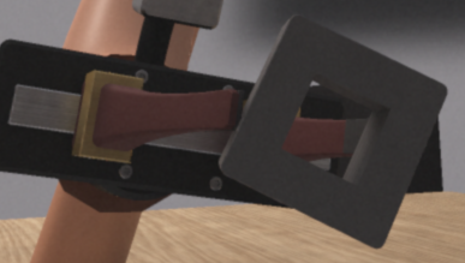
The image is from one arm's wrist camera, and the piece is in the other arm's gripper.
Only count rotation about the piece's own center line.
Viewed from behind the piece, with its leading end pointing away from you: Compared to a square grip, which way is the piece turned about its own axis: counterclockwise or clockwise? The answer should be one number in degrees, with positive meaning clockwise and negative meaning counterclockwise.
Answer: -16.8
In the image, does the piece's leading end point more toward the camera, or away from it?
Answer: toward
